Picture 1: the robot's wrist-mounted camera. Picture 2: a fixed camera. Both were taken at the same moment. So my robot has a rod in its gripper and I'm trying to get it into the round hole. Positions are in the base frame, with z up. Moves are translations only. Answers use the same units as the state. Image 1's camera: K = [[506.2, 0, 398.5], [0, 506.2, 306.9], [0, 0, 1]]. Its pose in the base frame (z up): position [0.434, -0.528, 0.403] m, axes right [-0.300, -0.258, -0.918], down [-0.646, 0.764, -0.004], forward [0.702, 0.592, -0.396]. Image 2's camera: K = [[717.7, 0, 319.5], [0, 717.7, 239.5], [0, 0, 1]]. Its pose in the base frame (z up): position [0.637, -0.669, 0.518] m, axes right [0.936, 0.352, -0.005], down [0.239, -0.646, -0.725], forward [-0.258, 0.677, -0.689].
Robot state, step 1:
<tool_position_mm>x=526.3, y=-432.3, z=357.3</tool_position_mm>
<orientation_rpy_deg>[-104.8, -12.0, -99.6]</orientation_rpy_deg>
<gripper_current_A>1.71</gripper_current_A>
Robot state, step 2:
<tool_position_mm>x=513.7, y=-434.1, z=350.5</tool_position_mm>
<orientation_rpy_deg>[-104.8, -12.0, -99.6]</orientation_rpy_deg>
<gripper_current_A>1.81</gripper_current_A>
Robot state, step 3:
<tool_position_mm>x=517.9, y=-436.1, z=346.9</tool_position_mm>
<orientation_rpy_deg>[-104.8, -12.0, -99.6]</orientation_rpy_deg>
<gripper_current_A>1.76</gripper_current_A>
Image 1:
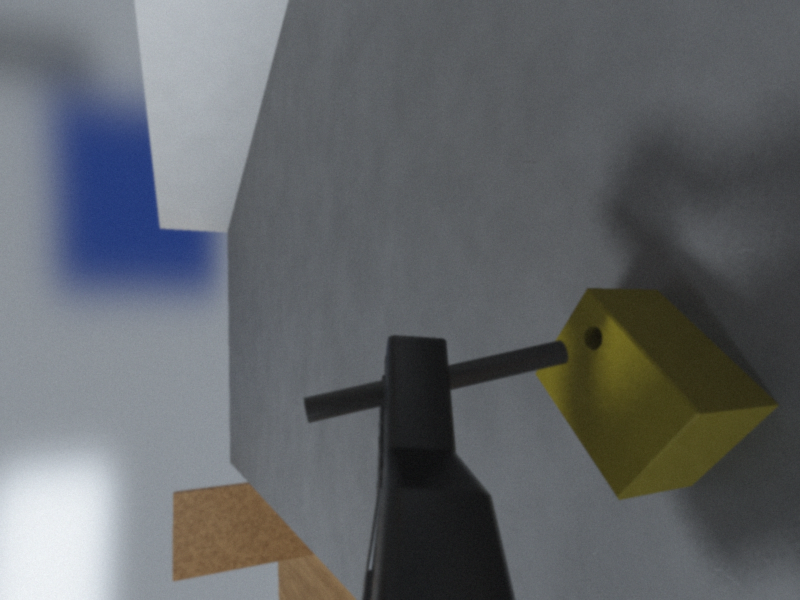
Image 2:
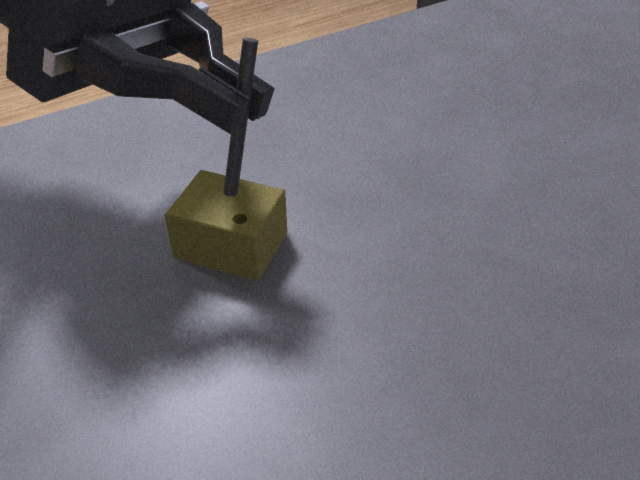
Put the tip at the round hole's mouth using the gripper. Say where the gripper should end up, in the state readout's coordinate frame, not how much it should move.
x=522.0, y=-437.1, z=333.7
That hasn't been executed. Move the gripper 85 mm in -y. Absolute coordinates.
x=517.9, y=-521.1, z=346.9
